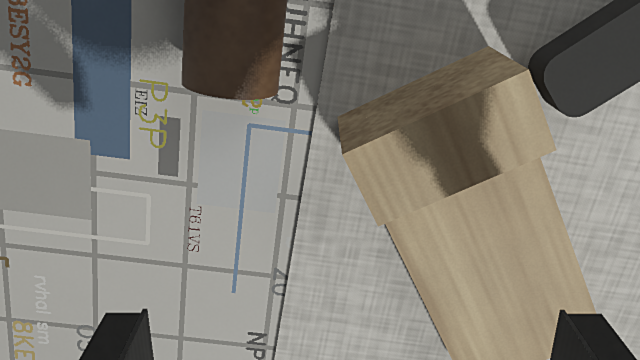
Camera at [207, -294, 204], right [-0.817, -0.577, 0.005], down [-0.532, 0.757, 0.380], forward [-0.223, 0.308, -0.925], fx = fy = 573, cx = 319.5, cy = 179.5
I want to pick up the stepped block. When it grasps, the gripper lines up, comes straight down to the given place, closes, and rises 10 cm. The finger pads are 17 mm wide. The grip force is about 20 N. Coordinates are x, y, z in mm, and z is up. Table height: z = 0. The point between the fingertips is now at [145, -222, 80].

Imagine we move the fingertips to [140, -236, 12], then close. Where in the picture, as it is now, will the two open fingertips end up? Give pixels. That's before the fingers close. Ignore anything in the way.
[232, 198] and [521, 200]

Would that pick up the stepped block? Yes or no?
No

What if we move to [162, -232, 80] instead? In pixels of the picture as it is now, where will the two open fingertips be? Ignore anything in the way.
[111, 276] and [532, 278]
